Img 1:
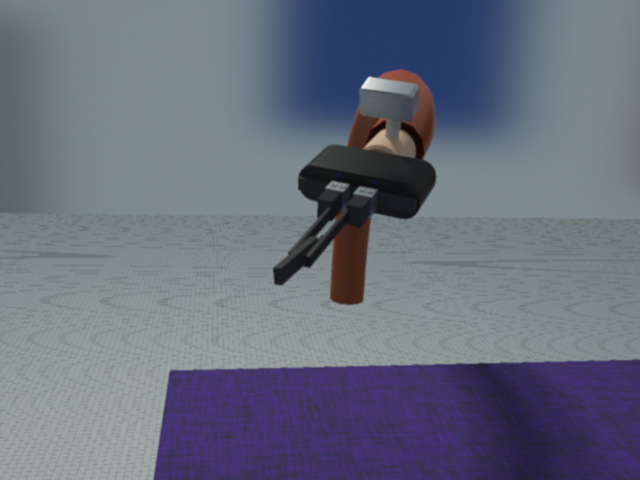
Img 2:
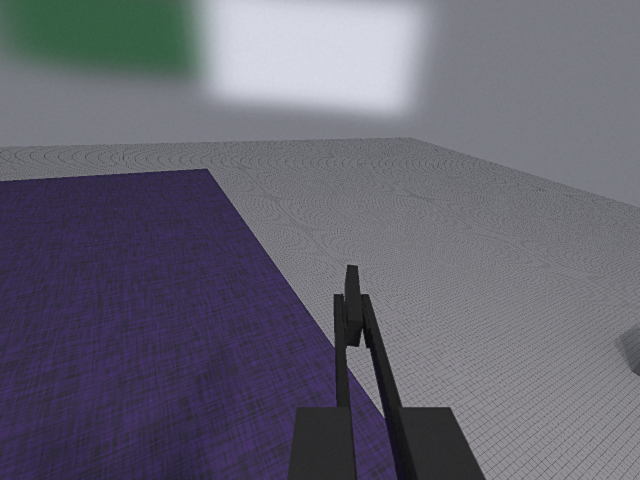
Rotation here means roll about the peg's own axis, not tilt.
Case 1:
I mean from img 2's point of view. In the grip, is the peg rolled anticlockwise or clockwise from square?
clockwise
